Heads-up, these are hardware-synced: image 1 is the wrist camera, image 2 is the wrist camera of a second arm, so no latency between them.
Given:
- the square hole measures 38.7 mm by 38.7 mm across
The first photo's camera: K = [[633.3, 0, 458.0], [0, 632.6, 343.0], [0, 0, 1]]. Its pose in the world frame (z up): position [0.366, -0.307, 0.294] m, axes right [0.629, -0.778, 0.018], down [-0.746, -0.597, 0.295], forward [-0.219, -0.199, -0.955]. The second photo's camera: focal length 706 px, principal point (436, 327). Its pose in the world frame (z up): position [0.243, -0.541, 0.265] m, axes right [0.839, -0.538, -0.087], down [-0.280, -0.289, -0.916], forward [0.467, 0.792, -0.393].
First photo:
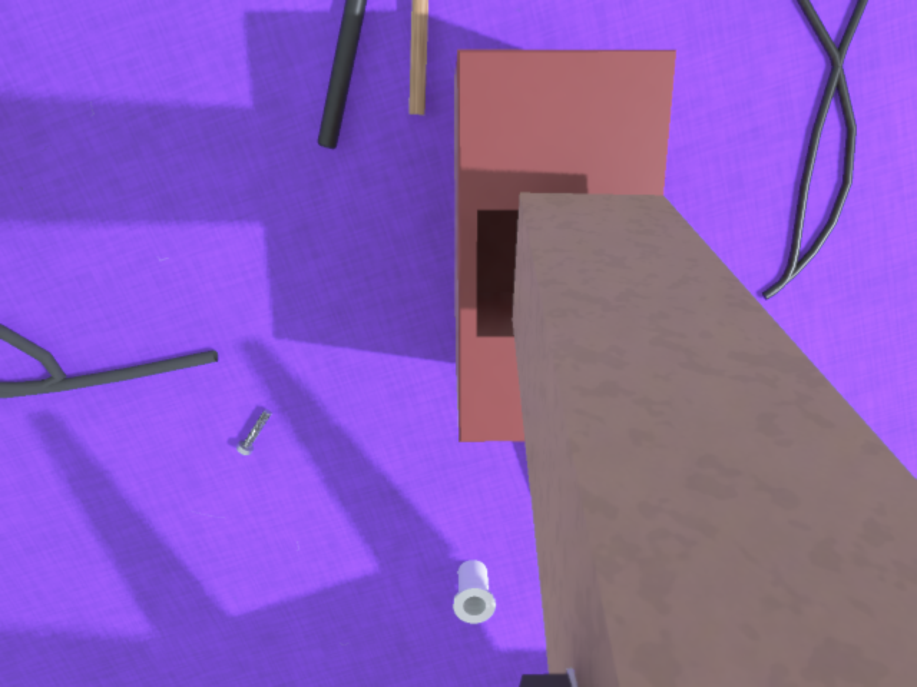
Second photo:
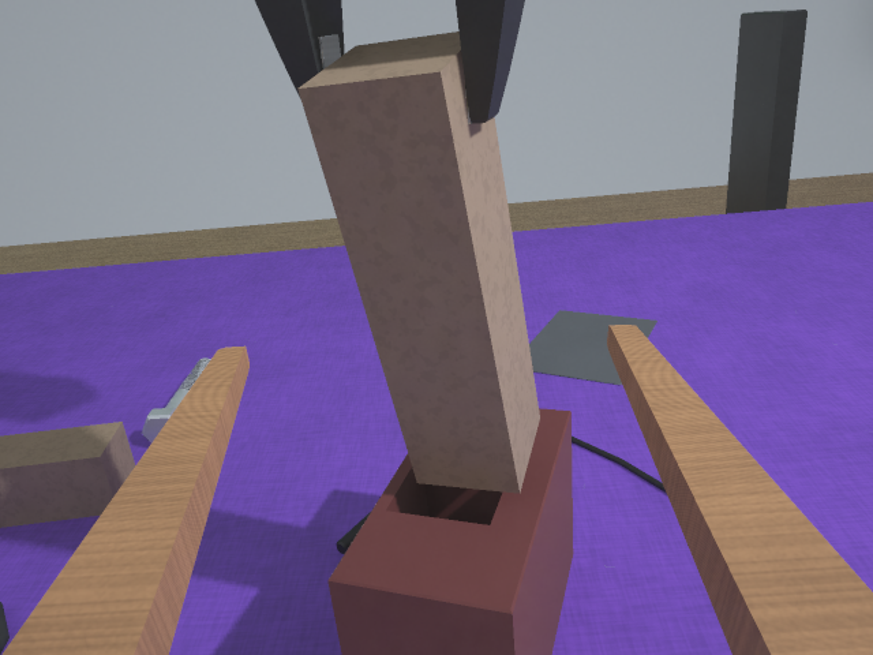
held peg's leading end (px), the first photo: (584, 260)
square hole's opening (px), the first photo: (540, 274)
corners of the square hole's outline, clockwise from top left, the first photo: (476, 209), (609, 208), (601, 336), (476, 337)
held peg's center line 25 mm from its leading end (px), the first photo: (598, 299)
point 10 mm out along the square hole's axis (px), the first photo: (545, 281)
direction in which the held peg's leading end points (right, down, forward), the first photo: [0.03, -0.49, 0.87]
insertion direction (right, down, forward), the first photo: [-0.02, -0.30, 0.96]
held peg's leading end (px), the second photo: (480, 449)
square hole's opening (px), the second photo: (452, 485)
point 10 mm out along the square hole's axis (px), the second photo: (450, 462)
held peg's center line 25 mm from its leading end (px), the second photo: (469, 398)
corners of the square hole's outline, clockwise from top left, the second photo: (421, 451), (514, 461), (490, 525), (385, 510)
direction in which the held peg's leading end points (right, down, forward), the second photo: [0.19, 0.81, 0.55]
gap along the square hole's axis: 13 mm
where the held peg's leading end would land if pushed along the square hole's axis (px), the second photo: (482, 478)
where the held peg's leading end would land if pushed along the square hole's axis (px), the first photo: (575, 253)

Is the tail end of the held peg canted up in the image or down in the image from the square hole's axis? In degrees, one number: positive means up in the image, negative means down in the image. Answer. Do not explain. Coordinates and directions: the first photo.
-12.3

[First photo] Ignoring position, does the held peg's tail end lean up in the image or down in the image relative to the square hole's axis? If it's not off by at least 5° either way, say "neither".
down

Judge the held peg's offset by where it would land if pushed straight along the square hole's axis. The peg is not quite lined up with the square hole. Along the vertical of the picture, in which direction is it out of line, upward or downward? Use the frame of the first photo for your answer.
Upward

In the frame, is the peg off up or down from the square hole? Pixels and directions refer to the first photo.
up

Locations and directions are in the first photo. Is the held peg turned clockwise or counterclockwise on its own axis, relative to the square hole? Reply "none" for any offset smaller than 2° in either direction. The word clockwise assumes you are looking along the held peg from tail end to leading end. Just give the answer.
none

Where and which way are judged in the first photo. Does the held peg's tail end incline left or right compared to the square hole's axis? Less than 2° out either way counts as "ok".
left

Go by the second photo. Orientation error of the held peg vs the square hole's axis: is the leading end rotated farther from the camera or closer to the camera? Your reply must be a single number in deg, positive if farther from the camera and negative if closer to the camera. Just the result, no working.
+10.8

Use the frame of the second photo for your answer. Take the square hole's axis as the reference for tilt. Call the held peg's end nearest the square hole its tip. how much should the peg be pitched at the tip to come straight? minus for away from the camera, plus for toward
+10.8°

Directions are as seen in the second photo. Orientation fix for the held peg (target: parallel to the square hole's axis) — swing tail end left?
no

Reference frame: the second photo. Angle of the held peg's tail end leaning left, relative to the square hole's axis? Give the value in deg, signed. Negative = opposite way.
+6.4
